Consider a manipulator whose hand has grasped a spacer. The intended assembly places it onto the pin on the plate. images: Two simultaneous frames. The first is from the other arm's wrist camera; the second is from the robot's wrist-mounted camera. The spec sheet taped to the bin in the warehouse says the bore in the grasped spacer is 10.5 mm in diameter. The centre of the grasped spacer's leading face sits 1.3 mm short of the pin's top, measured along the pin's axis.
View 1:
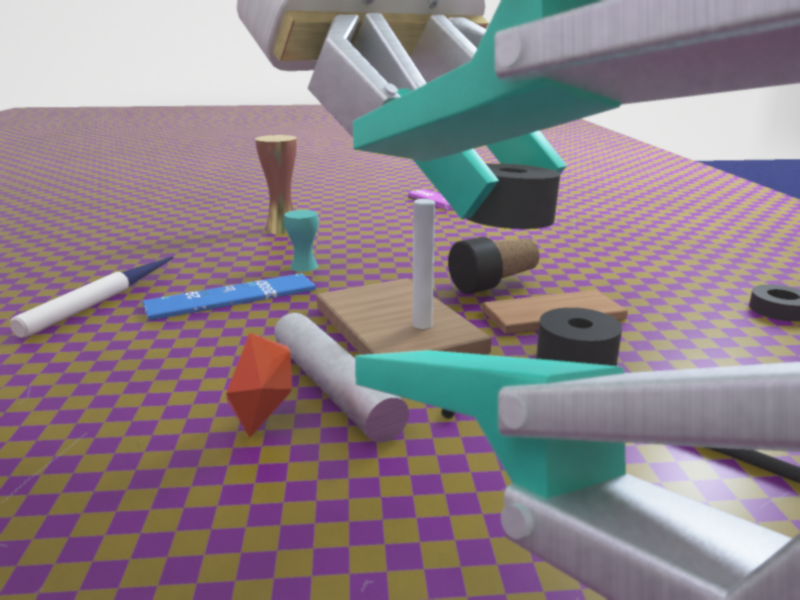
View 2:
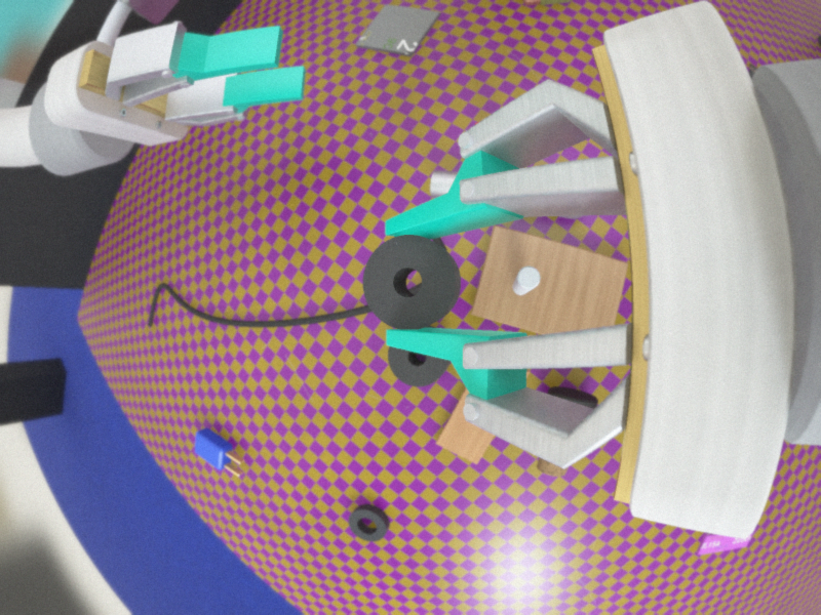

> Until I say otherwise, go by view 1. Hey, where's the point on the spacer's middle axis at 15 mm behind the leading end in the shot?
(512, 178)
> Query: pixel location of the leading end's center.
(507, 218)
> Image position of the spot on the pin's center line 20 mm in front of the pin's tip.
(424, 152)
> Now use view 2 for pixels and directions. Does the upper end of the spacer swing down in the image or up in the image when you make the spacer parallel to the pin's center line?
Up
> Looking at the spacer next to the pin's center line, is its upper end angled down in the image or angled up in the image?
Down
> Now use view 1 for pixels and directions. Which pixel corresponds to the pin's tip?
(424, 201)
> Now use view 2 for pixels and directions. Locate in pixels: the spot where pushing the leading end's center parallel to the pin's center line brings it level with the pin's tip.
(419, 283)
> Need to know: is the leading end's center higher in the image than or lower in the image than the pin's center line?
Lower
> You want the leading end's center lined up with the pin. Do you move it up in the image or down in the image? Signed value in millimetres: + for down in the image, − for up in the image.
-1.7
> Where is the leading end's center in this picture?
(419, 282)
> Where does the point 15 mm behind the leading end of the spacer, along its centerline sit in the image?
(409, 282)
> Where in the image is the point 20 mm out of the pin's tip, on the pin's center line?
(533, 271)
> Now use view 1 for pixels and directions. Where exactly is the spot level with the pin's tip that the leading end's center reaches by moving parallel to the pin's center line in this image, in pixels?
(507, 221)
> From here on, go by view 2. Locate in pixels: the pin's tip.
(529, 277)
